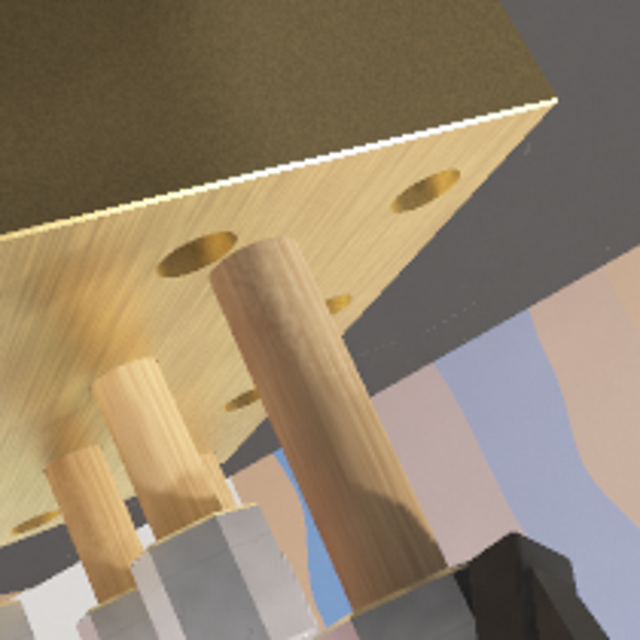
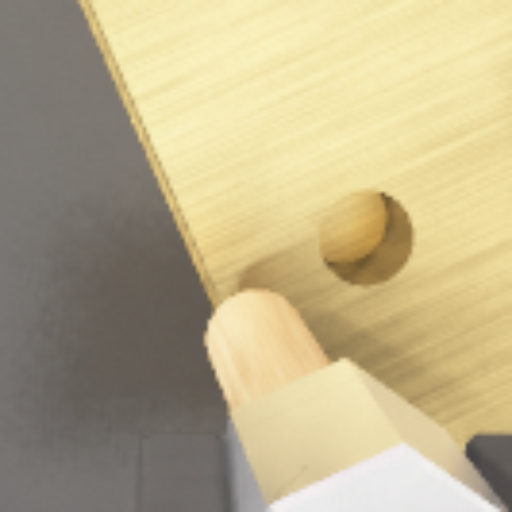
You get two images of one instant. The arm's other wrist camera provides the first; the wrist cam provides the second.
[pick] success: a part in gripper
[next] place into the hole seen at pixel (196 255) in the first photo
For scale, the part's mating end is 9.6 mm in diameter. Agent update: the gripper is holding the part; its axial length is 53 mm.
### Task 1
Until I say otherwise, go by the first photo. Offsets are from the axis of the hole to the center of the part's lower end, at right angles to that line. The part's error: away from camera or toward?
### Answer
Toward the camera.
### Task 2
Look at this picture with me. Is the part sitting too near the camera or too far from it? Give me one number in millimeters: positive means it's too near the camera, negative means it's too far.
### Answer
+14.3 mm
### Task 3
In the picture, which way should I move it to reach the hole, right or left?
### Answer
left
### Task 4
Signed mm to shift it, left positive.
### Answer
5.1 mm
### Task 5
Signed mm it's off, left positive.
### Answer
-5.1 mm
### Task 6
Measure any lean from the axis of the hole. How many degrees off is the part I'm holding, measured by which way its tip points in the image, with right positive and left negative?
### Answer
2°
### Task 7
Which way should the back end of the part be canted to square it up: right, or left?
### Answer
It should be canted right.
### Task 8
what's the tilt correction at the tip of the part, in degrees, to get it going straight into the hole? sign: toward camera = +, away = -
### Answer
+2°
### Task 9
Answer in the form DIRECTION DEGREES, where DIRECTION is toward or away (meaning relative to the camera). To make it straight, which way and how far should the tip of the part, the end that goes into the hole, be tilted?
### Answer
toward 2
